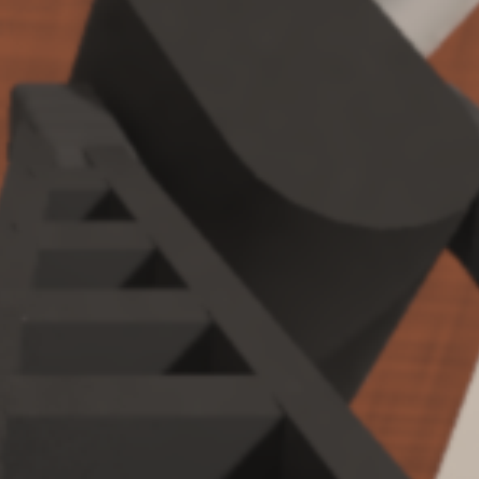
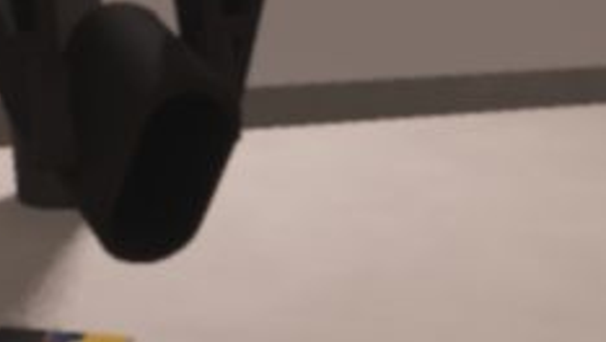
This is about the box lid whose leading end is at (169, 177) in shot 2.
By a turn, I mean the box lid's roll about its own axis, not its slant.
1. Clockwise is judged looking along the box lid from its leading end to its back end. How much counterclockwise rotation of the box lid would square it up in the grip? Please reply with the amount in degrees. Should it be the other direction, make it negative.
16

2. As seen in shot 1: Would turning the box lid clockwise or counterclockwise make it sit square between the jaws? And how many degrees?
16 degrees clockwise

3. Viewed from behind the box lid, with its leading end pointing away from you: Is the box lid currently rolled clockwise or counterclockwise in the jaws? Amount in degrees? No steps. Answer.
16 degrees counterclockwise

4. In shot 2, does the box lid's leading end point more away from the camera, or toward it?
toward
